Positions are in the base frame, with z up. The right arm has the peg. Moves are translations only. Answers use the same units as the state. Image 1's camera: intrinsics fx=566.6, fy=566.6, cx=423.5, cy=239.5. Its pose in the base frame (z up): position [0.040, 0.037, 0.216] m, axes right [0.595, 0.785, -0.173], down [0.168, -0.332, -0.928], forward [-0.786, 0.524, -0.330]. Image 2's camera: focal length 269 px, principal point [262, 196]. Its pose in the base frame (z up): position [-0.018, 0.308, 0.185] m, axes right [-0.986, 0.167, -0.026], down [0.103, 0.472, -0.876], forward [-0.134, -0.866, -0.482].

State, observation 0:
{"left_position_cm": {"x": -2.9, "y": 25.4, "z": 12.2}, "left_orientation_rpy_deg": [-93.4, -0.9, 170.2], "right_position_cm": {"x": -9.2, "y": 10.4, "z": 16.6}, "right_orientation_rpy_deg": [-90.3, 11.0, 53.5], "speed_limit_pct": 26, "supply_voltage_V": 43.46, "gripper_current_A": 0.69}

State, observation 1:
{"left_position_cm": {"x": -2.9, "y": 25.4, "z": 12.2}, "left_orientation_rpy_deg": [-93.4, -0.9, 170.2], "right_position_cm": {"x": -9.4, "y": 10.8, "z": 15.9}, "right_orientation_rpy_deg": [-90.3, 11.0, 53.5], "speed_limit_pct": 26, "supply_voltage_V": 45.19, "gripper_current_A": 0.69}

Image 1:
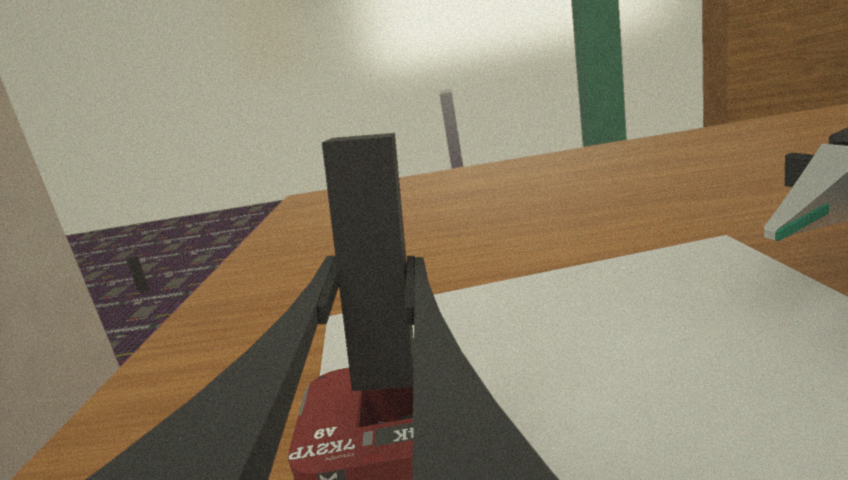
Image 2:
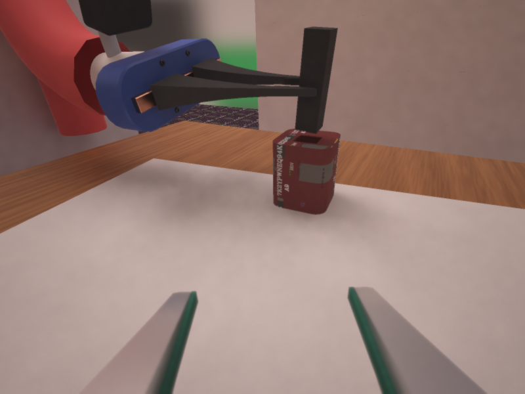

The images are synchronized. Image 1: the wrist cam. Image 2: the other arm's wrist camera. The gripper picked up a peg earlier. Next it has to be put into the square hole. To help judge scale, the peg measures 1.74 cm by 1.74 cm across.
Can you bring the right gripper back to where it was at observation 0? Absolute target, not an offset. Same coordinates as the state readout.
{"x": -9.2, "y": 10.4, "z": 16.6}
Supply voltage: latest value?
45.19 V
